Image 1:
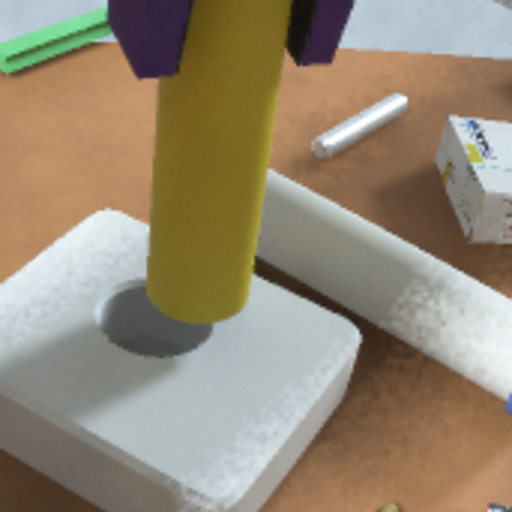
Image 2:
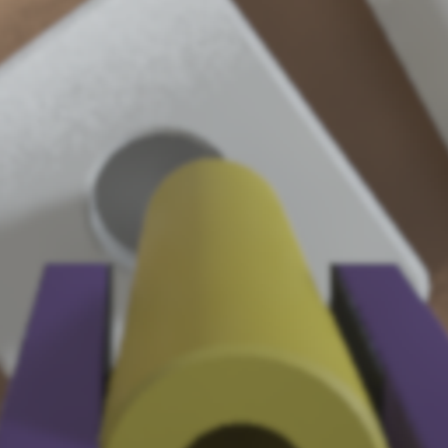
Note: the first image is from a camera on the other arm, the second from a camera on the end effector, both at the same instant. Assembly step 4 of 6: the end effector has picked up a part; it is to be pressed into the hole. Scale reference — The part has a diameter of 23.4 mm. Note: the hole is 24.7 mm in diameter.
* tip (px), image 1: [197, 287]
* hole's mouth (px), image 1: [154, 316]
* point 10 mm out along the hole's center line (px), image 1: [158, 282]
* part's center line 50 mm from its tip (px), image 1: [217, 95]
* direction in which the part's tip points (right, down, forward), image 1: [-0.04, 0.71, 0.70]
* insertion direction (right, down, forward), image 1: [-0.09, 0.74, 0.67]
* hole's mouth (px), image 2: [161, 205]
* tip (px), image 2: [215, 228]
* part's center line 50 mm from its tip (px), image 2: [223, 309]
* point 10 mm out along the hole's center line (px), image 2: [163, 214]
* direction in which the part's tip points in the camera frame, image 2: [0.06, -0.10, 0.99]
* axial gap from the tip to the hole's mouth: 9 mm
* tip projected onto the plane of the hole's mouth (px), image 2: [211, 219]
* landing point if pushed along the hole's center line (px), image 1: [193, 317]
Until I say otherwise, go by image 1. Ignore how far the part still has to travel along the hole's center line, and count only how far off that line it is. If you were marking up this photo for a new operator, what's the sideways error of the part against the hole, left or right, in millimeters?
Right, 9 mm
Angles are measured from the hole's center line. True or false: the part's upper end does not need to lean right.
false
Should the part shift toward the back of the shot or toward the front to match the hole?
Toward the front
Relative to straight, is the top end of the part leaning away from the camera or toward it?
It leans 2.8 degrees toward the camera.
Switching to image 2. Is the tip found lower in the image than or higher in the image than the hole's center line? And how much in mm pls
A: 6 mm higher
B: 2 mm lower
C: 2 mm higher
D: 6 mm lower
B
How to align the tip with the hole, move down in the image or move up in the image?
up
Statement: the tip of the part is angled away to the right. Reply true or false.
true
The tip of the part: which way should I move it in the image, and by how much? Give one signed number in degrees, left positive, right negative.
3.2°
